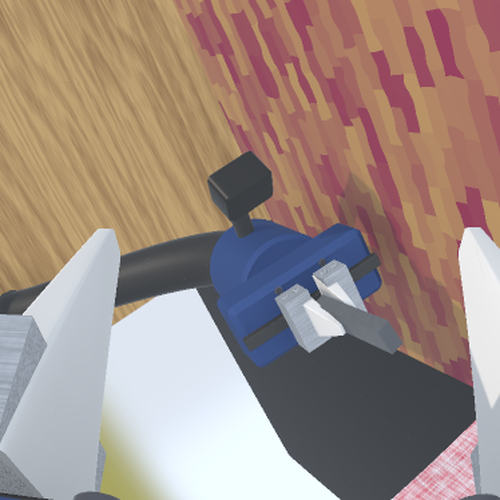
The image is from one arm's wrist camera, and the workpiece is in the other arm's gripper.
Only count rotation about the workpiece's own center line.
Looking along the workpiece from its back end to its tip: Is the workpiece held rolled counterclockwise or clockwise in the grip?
Clockwise
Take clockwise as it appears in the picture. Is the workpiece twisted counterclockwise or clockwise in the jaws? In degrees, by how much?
Counterclockwise, 10°
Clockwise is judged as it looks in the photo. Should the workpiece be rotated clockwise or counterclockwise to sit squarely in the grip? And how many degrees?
Clockwise, 10°
